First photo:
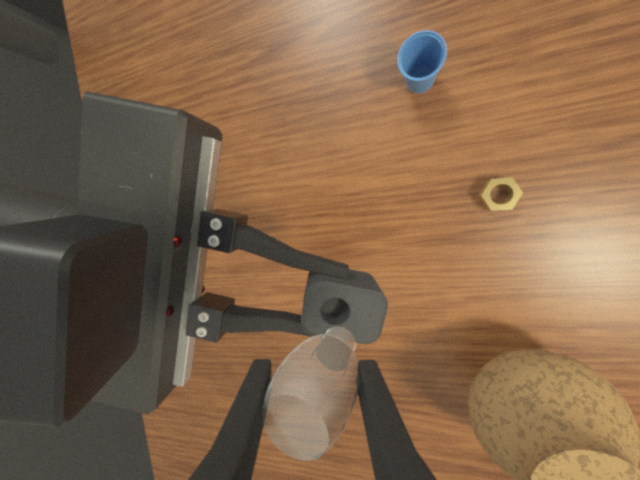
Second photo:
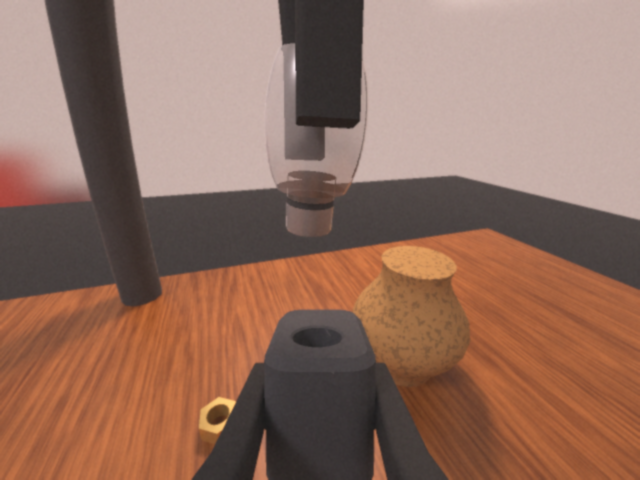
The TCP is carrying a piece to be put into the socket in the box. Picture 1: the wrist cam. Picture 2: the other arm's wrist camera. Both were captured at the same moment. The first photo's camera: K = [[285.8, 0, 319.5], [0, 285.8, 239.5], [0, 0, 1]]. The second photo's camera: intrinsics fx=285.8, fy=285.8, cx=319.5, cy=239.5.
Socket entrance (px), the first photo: [335, 312]
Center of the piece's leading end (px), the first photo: [340, 341]
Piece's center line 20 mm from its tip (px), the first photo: [320, 377]
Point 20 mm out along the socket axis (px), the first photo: [338, 335]
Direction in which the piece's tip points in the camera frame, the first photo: [0.34, -0.19, 0.92]
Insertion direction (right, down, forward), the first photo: [-0.01, -0.19, 0.98]
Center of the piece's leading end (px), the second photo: [308, 228]
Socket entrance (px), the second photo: [317, 335]
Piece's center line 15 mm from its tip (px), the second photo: [312, 168]
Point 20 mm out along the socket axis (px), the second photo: [317, 260]
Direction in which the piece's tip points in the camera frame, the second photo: [-0.08, 0.91, 0.41]
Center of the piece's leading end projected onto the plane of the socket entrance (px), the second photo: [308, 336]
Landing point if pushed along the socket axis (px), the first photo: [335, 307]

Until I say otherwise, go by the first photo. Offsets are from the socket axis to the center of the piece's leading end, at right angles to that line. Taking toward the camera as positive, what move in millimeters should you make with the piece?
-2 mm

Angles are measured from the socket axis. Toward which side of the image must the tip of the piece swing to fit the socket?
Left

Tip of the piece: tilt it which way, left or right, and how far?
20° to the left

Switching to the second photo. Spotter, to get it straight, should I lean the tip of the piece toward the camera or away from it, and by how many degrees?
Toward the camera, 20°

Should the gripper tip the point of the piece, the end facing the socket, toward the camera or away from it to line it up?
Toward the camera
